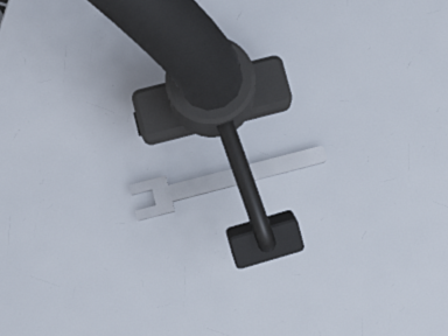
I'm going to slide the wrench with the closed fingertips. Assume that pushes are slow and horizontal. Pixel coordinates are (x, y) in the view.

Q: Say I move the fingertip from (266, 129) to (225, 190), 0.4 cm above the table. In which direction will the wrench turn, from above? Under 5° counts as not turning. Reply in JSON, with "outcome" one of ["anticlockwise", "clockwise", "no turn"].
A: {"outcome": "clockwise"}
